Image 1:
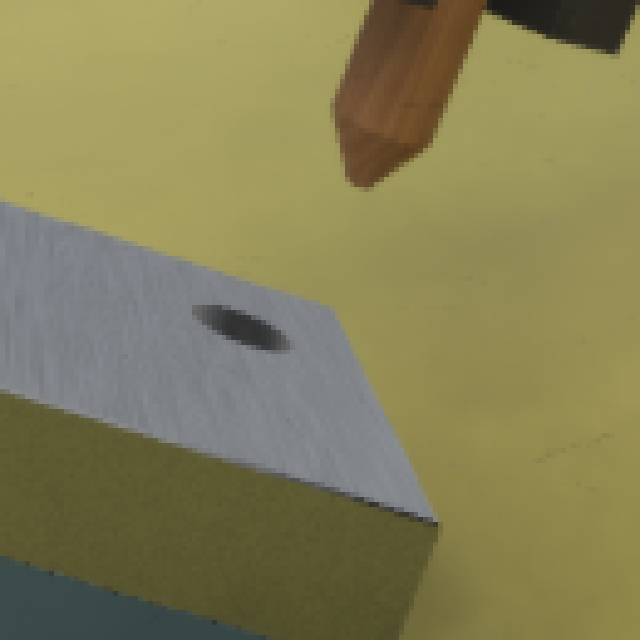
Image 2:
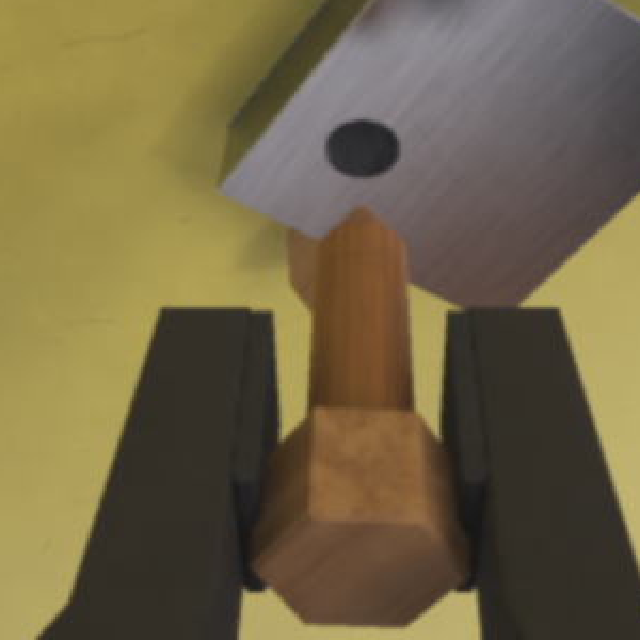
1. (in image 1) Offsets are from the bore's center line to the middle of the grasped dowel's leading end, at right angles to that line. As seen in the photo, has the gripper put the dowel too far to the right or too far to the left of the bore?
It has put it too far to the right.

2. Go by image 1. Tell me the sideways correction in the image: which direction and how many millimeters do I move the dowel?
Left, 6 mm

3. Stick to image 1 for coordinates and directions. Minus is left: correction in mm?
-6 mm

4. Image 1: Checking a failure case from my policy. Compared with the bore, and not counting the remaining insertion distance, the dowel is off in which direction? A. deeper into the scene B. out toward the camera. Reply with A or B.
B
